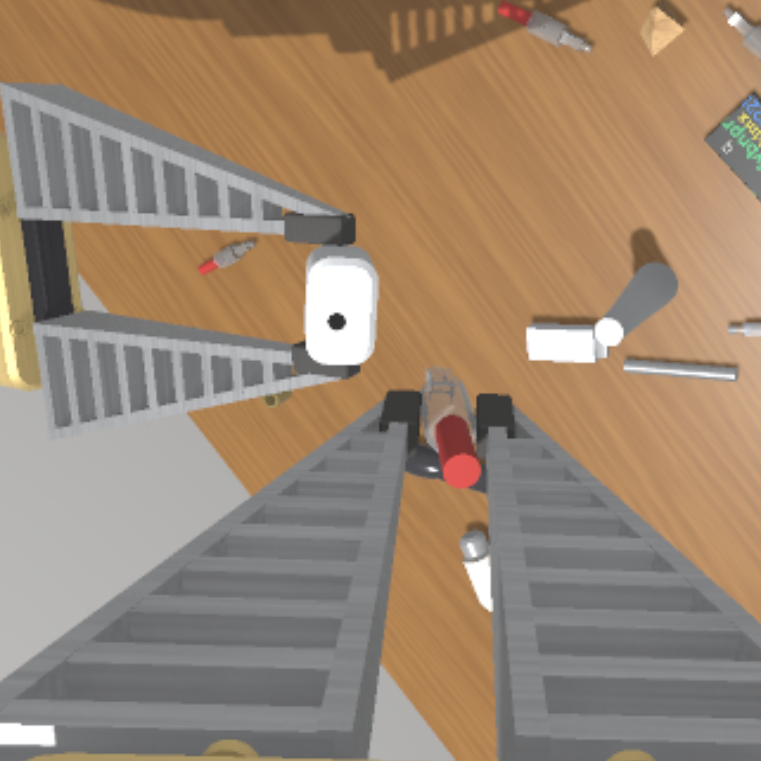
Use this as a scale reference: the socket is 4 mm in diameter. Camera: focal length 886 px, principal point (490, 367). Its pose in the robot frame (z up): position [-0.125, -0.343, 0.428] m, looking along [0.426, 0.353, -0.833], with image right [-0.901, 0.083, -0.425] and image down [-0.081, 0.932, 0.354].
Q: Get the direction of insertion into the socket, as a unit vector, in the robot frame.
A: [0.61, 0.00, -0.79]

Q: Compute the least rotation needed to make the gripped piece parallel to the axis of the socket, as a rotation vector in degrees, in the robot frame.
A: [0, -4, 0]

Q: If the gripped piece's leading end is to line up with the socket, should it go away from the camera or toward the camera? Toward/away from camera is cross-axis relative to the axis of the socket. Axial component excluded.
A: toward

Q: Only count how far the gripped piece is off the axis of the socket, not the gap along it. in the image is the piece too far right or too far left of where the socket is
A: too far right

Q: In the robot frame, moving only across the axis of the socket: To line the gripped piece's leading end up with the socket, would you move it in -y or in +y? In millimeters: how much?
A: 11.5 mm -y

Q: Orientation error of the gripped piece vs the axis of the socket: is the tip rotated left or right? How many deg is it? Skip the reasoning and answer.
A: 4° right

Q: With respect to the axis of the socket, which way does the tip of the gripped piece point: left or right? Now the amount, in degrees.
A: 4° right

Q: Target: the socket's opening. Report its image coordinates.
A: (336, 321)

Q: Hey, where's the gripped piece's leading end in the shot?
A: (436, 372)

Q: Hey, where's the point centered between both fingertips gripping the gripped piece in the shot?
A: (448, 407)

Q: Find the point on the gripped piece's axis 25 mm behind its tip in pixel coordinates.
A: (447, 414)

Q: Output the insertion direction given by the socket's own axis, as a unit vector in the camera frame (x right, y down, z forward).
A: [-0.21, -0.33, 0.92]

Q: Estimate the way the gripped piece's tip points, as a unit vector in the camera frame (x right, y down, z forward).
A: [-0.14, -0.33, 0.93]

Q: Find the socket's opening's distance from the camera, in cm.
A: 20.5 cm

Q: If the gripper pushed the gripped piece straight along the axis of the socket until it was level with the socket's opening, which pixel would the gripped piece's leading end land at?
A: (429, 356)

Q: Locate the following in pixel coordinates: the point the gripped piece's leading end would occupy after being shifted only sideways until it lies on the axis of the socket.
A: (339, 336)

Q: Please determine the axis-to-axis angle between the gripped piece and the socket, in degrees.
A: 4
